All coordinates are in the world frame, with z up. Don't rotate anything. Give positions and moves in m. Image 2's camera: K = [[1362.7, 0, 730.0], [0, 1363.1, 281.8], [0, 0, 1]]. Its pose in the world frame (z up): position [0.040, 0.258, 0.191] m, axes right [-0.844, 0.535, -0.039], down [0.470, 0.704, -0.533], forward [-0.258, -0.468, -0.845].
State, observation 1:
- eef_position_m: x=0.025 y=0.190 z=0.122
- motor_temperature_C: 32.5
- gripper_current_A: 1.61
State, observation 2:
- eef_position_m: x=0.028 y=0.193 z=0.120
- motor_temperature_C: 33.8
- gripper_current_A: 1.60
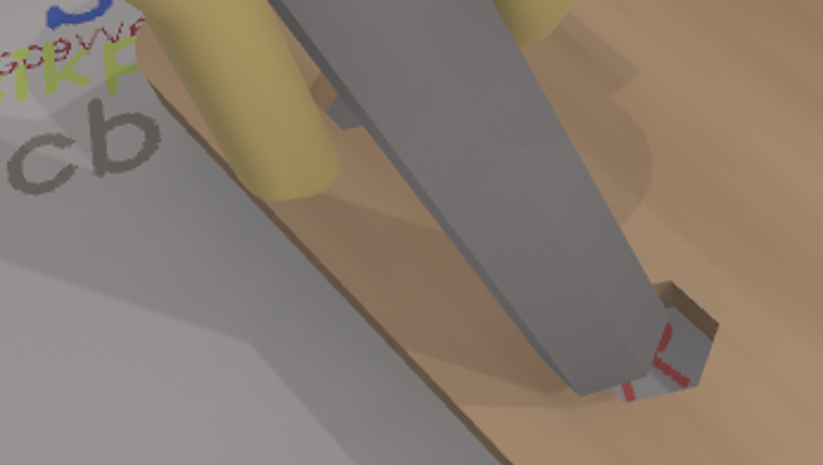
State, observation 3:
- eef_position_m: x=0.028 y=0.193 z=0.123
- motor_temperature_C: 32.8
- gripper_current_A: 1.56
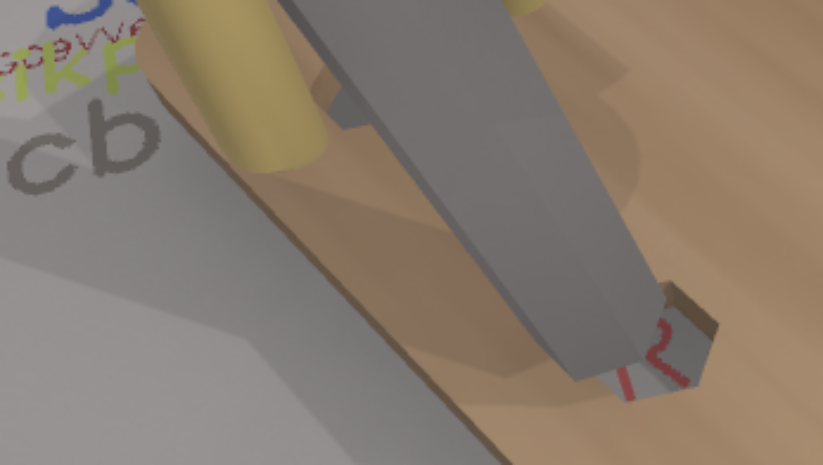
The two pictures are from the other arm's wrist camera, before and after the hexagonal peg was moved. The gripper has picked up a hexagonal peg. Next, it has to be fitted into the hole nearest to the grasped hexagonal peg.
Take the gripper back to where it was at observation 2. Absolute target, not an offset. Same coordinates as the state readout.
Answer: x=0.028 y=0.193 z=0.120

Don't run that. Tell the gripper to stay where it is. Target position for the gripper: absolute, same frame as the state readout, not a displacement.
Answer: x=0.028 y=0.193 z=0.123

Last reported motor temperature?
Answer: 32.8 C
